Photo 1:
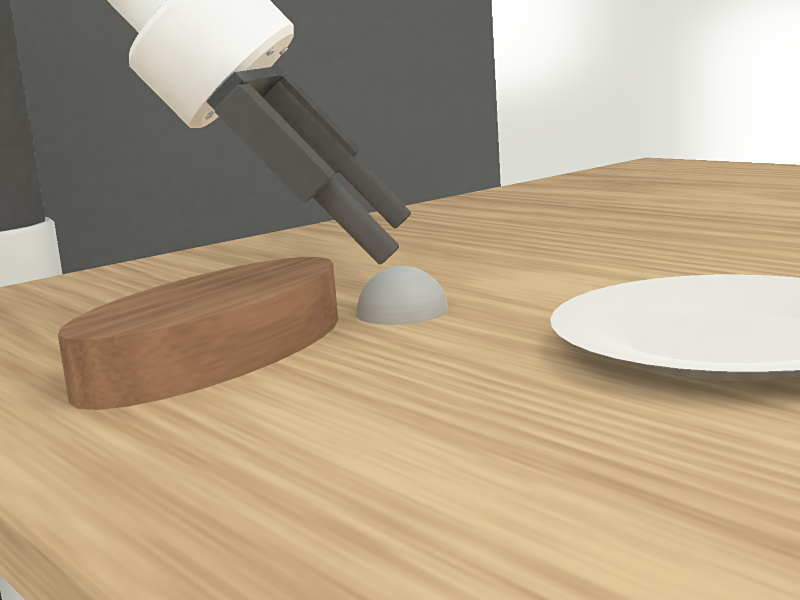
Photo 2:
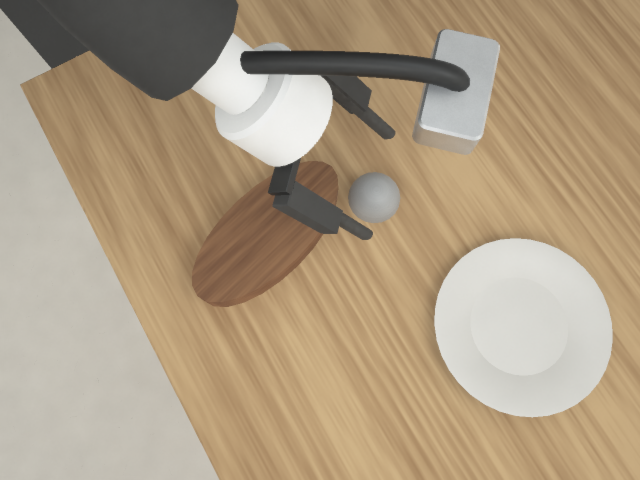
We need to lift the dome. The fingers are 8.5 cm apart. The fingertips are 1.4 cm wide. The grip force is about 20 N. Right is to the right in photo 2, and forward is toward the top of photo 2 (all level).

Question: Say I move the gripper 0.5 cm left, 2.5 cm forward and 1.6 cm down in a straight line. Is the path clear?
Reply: Yes
